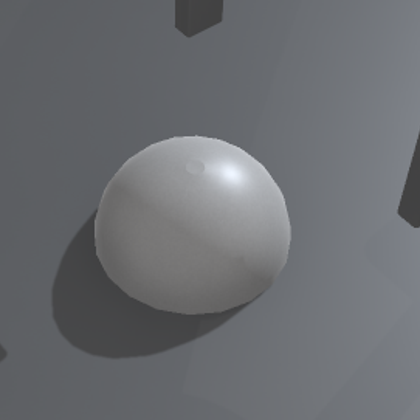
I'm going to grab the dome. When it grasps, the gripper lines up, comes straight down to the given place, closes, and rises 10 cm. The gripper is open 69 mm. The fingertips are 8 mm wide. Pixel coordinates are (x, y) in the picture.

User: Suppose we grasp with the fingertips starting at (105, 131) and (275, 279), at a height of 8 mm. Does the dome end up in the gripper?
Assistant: Yes
